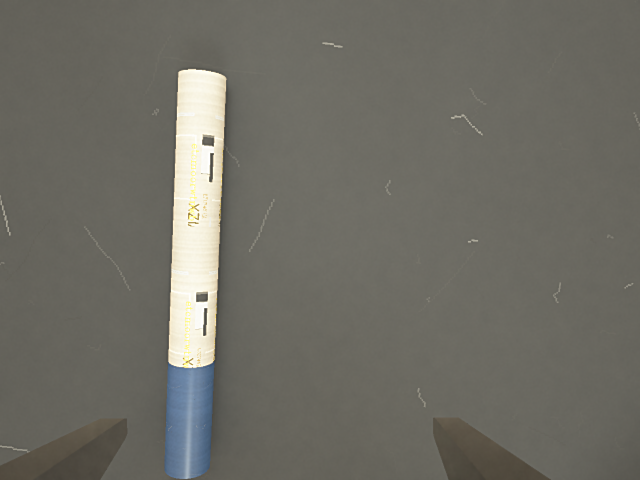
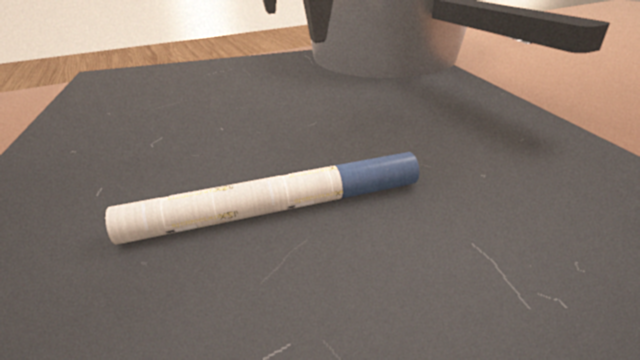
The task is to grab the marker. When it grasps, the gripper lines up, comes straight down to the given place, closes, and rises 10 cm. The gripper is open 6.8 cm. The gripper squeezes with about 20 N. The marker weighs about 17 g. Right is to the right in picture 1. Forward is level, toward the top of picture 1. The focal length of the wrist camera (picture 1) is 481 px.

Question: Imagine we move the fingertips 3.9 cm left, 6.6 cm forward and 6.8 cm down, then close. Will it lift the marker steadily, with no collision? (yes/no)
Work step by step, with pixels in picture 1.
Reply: Open fingertips: (87, 156) and (280, 154)
Their height above the table: 0.6 cm
Way in: clear.
The fingers overlap it by 1.0 cm from their tips.
Width at the pads: 1.5 cm
Once gripped, the pads press on it head-on.
Weight: about 17 g
Center of mass: (194, 278), 4.4 cm horizontally from the middle of where it's gripped
The pads can hold that.
Answer: yes
